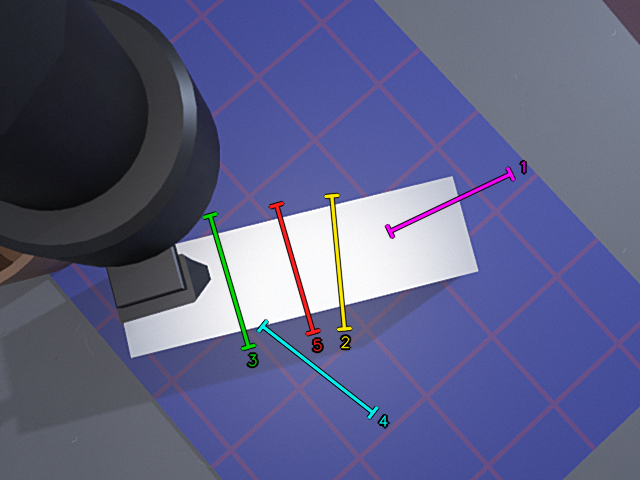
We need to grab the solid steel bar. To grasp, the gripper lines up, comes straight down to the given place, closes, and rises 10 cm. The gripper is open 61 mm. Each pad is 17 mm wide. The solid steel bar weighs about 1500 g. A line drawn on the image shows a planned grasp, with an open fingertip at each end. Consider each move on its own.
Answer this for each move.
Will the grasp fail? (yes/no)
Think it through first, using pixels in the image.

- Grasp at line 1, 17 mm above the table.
Open fingertips: (389, 231) and (510, 173)
Way in: a finger hits the solid steel bar at (382, 212).
Answer: yes

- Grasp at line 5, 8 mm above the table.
Open fingertips: (276, 205) and (313, 332)
Way in: clear.
The fingers overlap it by 22 mm from their tips.
Width at the pads: 43 mm
Once gripped, the pads press on it head-on.
Weight: about 1500 g
Center of mass: (295, 267), 1 mm horizontally from the middle of where it's gripped
The pads can hold that.
Answer: no
